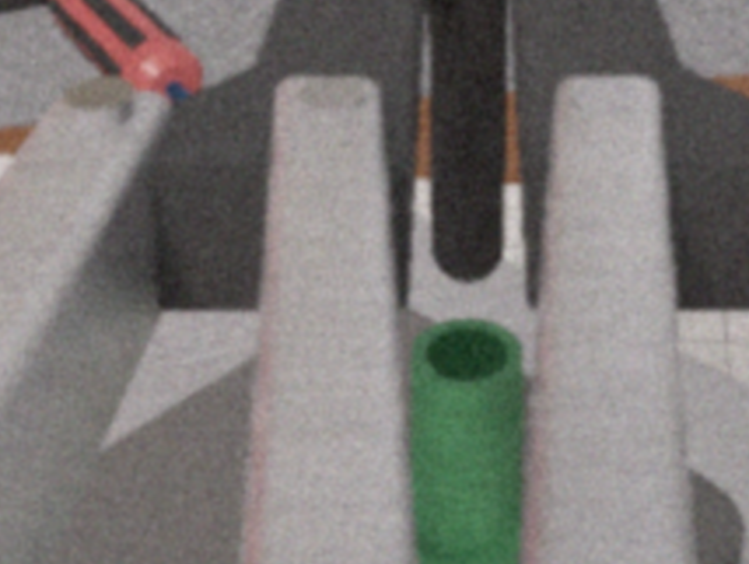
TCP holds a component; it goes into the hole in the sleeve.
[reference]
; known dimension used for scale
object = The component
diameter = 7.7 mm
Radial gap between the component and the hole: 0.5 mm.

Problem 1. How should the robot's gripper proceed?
It's lined up and straight, so push it straight in.
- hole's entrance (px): (467, 352)
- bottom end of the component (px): (467, 275)
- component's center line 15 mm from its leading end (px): (467, 146)
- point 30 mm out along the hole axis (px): (468, 95)
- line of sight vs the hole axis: 53 deg
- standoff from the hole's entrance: 9 mm
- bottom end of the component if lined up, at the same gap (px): (467, 275)
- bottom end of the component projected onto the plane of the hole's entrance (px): (467, 352)
